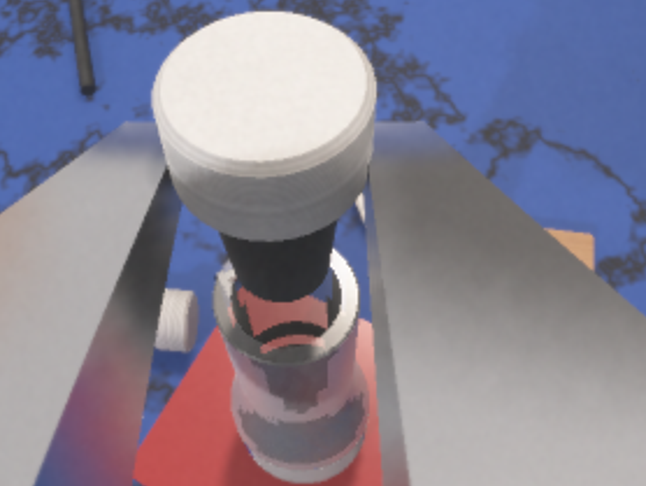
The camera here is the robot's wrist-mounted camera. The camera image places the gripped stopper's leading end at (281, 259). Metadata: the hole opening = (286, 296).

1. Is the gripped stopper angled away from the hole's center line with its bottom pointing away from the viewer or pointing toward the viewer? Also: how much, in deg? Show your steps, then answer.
If it were straight, the gripped stopper would be seen about 27° from end-on
It's seen about 30° from end-on
Its tail end leans 30 - 27 = 3° away from the viewer, so its bottom points toward the viewer
Answer: toward, 3°
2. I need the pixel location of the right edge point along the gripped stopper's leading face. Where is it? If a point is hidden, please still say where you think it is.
(329, 253)
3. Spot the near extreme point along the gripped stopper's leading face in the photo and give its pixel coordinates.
(287, 302)
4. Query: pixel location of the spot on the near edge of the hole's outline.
(292, 347)
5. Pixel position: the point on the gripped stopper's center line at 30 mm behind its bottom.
(265, 107)
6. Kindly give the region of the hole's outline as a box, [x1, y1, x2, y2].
[231, 247, 341, 347]
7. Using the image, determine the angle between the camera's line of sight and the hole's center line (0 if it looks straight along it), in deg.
24°
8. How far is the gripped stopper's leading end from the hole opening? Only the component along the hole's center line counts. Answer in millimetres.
12.1 mm
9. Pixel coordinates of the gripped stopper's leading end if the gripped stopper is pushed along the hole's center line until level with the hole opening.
(286, 296)
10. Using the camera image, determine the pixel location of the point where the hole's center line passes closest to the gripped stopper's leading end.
(281, 259)
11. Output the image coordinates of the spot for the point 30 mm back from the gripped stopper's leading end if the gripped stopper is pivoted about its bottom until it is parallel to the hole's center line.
(265, 120)
